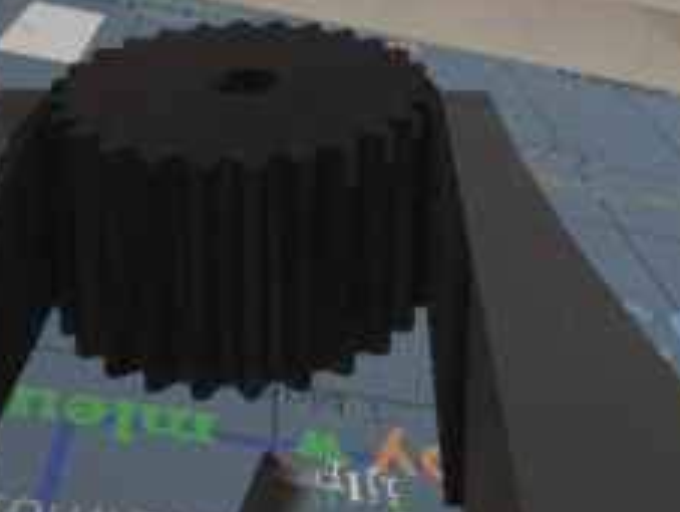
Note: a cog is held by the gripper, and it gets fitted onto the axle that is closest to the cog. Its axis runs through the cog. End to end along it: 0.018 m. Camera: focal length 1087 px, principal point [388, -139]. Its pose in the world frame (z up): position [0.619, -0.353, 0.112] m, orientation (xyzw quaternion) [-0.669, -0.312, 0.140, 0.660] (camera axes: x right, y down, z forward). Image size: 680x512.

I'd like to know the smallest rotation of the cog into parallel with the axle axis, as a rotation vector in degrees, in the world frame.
[-28, 6, -2]
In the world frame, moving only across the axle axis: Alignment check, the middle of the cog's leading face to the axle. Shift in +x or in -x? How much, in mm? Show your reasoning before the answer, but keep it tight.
Move right ≈ 9.5 mm, along [0.84, 0.52, -0.15]
Move away from the camera ≈ -1.1 mm, along [-0.54, 0.81, -0.24]
x: 9.5 × 0.84 + -1.1 × -0.54 = 8.6 mm
Answer: 8.6 mm +x
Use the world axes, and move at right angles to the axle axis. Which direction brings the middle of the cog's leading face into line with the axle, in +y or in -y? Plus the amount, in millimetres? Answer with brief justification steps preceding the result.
Move right ≈ 9.5 mm, along [0.84, 0.52, -0.15]
Move away from the camera ≈ -1.1 mm, along [-0.54, 0.81, -0.24]
y: 9.5 × 0.52 + -1.1 × 0.81 = 4.0 mm
Answer: 4.0 mm +y
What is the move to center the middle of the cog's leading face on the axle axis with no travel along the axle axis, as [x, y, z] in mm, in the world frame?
[8.6, 4.0, -1.2]
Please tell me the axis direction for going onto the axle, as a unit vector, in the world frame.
[0.00, -0.28, -0.96]
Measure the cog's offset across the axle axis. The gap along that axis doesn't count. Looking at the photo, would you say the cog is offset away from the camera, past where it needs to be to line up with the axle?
Yes
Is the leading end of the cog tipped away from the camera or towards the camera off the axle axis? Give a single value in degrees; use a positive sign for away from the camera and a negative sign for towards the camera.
21
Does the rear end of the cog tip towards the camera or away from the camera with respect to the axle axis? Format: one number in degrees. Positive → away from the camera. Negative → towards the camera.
-21
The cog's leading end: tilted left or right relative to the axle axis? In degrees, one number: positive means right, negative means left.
20
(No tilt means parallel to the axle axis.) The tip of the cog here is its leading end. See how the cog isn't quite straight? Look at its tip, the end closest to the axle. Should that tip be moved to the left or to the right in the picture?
Left
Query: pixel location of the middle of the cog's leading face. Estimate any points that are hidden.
[246, 279]
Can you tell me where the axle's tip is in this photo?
[292, 459]
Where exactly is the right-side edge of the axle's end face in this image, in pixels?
[312, 468]
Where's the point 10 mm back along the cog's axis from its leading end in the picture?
[245, 172]
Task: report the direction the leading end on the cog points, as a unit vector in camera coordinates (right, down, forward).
[-0.01, 0.98, 0.18]
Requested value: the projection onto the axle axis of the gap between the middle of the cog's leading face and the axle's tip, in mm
11.4
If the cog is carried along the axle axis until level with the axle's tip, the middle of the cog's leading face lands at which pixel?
[192, 407]
